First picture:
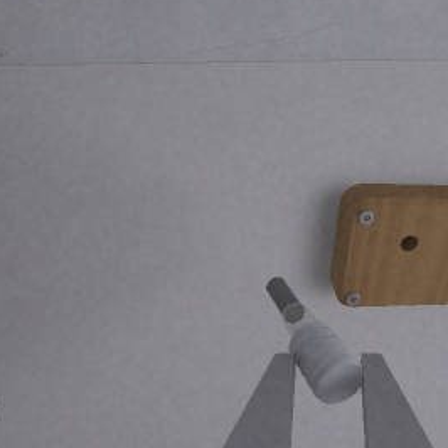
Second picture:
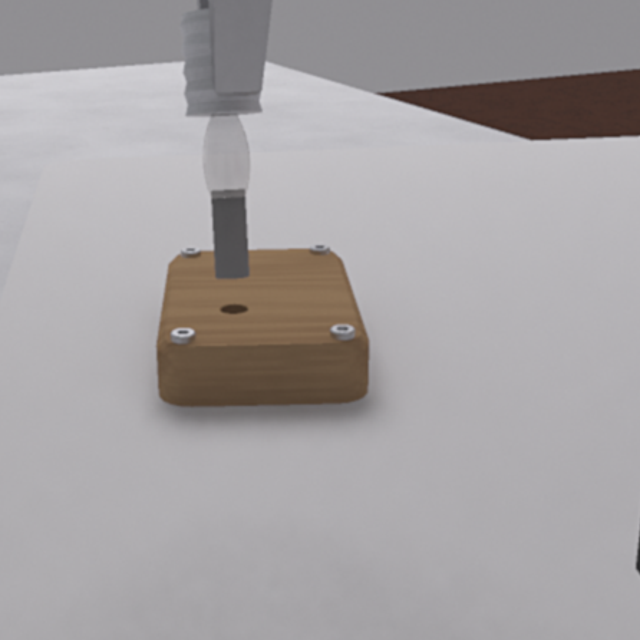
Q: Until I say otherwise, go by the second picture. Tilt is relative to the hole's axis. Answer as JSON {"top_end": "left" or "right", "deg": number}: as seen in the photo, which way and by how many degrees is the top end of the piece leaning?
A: {"top_end": "left", "deg": 2}

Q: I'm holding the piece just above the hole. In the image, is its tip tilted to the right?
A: Yes

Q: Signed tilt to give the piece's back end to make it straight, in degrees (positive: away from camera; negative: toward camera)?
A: -13°

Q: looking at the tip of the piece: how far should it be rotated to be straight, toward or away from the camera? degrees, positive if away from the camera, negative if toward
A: +13°

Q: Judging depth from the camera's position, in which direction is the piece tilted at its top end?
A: Away from the camera's position

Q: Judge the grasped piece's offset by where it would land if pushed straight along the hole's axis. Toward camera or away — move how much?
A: 46.2 mm away from the camera.

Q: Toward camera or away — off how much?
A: 46.2 mm toward the camera.

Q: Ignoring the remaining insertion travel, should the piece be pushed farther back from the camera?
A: Yes.
